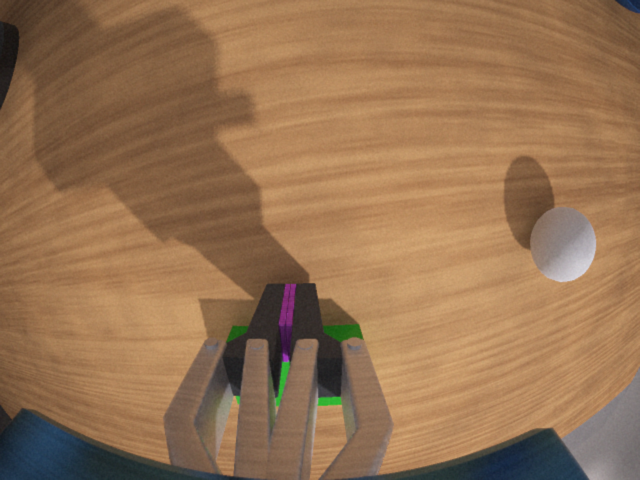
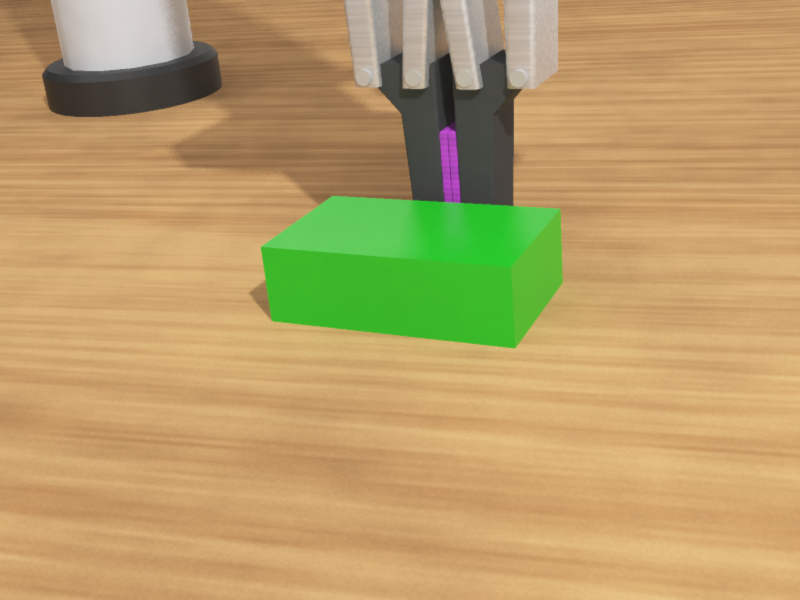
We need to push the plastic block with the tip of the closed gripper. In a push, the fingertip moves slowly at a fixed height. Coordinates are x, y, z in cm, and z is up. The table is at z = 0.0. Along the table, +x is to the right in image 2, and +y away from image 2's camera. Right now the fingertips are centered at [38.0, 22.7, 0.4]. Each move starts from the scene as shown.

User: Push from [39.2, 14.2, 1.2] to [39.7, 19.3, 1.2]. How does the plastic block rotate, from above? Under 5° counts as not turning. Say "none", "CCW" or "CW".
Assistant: CCW

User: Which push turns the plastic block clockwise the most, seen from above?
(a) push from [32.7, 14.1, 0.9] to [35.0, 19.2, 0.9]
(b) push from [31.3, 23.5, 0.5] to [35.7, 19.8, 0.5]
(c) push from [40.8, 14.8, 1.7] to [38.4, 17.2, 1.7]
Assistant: (a)

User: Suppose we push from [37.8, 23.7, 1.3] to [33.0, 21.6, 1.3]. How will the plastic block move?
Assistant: It slides, and turns counterclockwise by about 25° (seen from above).

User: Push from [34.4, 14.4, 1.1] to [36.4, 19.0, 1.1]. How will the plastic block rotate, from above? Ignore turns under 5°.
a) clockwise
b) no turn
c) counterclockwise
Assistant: b

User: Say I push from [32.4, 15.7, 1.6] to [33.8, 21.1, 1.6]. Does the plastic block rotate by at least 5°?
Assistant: Yes.

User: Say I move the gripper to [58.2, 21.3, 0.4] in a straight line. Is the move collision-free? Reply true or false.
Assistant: false

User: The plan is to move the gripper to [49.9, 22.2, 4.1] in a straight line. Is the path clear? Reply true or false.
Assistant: true

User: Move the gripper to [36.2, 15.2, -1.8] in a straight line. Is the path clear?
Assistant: No

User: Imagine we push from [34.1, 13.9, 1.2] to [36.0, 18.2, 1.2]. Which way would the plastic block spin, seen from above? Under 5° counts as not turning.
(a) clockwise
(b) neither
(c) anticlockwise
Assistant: b

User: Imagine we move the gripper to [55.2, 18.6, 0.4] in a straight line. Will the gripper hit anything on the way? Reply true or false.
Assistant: true

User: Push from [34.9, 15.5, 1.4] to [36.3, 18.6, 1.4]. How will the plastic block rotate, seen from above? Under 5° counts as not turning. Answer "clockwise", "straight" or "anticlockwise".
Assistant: straight

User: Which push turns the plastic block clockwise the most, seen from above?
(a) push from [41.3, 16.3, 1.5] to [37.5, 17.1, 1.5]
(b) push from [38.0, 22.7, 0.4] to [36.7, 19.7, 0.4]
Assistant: (a)

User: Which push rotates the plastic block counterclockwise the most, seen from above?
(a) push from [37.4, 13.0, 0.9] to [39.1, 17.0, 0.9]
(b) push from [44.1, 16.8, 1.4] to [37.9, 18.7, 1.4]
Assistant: (a)
